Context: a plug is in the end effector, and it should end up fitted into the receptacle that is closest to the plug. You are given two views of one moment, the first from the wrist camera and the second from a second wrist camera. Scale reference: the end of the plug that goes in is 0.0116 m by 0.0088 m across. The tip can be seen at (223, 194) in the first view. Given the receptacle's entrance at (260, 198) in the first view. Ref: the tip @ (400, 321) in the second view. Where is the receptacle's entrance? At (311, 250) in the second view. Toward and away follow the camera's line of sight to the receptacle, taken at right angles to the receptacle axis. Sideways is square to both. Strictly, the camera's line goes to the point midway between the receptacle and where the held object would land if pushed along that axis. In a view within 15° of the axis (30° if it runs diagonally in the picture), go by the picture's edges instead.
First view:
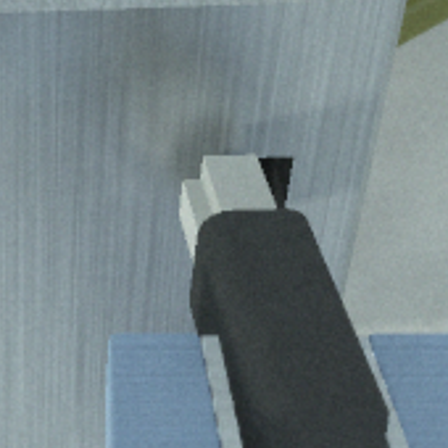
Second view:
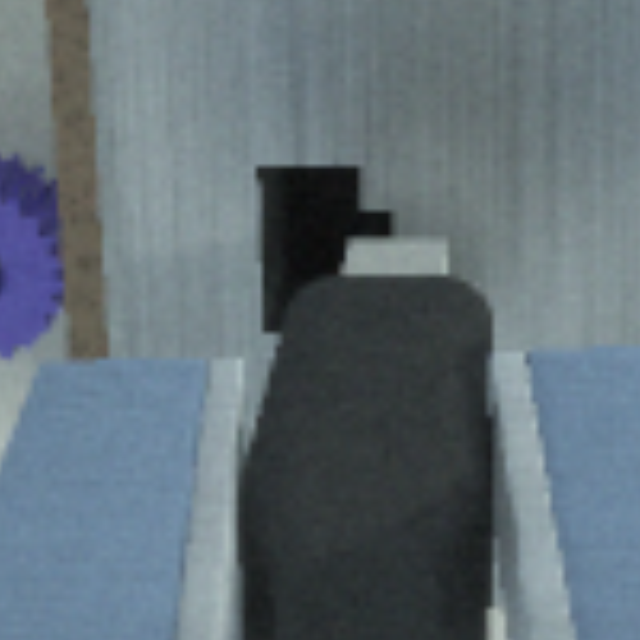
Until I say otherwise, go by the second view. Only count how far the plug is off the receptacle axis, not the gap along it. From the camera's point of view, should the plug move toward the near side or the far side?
Toward the near side.
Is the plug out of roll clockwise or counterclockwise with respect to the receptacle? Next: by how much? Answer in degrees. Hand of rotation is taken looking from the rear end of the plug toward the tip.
0°
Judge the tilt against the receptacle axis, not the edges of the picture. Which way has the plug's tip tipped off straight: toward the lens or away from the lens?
Away from the lens, by 3°.
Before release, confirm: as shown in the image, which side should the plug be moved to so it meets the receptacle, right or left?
Left
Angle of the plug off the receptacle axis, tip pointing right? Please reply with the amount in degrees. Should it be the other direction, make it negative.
-1
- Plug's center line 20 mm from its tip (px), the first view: (255, 288)
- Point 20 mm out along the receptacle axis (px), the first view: (301, 283)
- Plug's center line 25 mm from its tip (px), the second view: (383, 445)
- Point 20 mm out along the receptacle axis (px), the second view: (279, 349)
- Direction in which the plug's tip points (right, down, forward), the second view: [0.05, -0.32, 0.95]
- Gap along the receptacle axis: 4.6 mm
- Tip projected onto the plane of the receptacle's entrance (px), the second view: (405, 298)
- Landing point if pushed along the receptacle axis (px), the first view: (215, 177)
